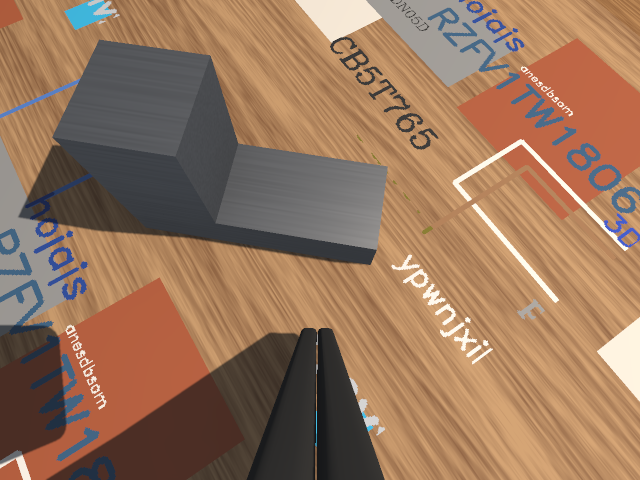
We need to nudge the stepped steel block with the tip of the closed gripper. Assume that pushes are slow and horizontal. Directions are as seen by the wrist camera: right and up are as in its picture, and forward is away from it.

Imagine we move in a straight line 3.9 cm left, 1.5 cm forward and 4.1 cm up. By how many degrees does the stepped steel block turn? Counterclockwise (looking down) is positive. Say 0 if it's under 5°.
-11

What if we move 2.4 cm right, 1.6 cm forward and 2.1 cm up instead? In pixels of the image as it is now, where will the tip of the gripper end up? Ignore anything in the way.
(394, 262)

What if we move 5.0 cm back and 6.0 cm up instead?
(314, 20)

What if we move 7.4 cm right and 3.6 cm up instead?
(591, 212)

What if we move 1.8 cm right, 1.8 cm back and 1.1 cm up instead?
(398, 315)

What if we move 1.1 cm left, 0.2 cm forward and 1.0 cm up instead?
(276, 305)
